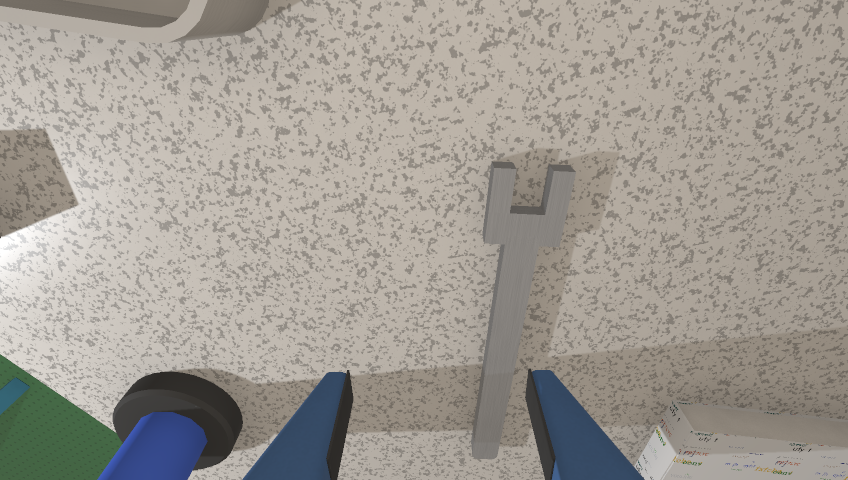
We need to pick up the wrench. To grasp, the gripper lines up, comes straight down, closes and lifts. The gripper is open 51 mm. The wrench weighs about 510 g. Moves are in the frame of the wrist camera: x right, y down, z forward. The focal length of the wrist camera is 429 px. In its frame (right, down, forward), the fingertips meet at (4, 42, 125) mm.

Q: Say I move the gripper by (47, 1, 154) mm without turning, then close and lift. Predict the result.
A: It's held firmly, and lifts cleanly.

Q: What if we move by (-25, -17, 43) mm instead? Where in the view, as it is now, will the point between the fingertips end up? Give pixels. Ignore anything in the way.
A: (372, 304)

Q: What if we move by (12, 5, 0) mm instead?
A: (478, 402)

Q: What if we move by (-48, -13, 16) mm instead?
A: (290, 327)

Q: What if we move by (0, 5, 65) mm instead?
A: (433, 346)
